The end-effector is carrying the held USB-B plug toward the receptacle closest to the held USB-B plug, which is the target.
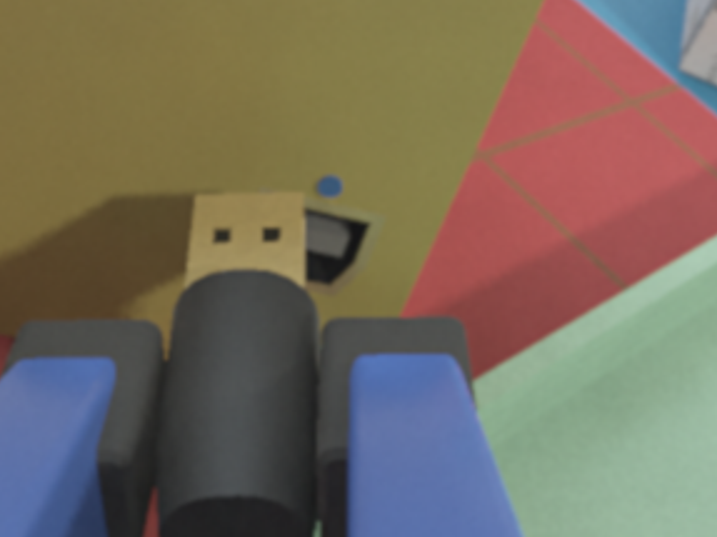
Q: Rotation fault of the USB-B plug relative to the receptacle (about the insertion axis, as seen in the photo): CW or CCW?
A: CCW

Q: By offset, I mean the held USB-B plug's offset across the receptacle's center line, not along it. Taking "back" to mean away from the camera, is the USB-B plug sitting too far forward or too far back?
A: too far forward

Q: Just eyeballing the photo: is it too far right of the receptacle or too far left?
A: It's too far left.

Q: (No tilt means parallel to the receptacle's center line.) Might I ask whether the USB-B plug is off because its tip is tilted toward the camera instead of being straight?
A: No
